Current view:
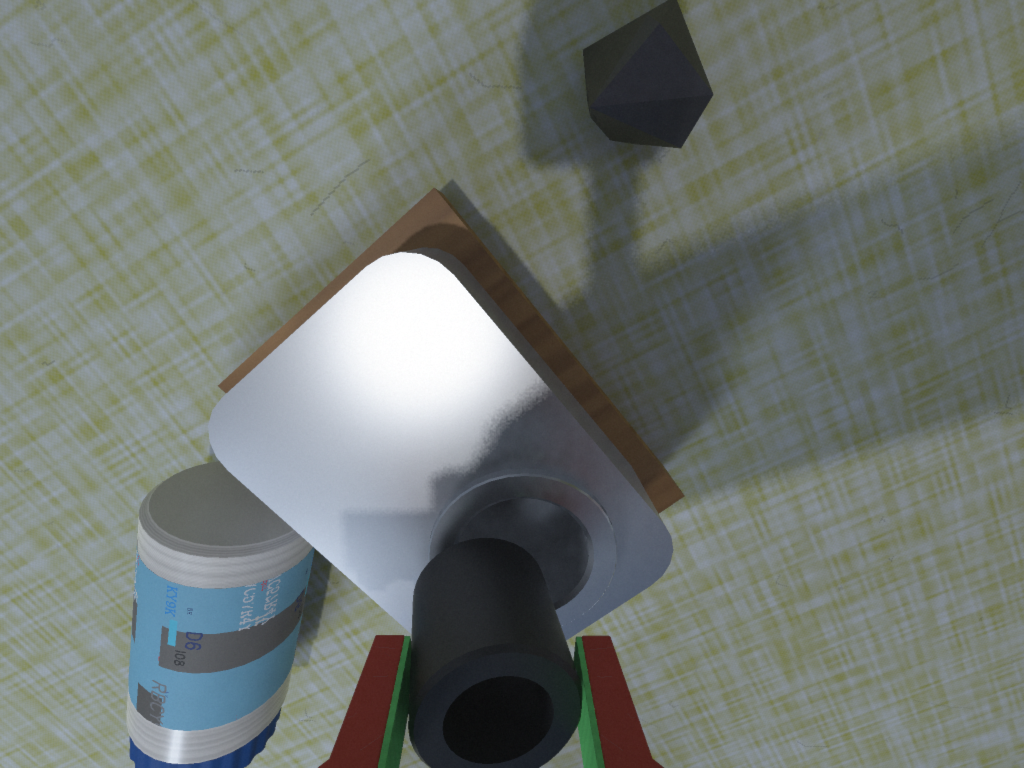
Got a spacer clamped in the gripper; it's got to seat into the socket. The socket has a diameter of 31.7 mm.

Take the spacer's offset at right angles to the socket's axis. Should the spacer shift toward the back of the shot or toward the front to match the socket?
Toward the front
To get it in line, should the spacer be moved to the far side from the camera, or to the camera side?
To the camera side, 8 mm.
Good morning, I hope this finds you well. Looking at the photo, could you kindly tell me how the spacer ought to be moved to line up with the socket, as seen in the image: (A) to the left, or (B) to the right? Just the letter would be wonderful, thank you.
B
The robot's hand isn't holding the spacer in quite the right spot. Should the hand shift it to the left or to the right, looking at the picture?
It should shift it to the right.
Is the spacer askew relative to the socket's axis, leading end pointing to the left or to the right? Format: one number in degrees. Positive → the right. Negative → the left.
-8
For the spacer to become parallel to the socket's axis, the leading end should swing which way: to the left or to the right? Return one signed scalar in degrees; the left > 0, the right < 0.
-8
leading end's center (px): (480, 595)
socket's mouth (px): (522, 559)
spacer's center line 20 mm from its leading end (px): (491, 667)
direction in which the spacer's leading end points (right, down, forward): [-0.16, -0.27, 0.95]
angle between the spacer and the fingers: 11°
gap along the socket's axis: 2 mm
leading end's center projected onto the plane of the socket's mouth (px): (480, 588)
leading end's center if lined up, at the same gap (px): (523, 566)
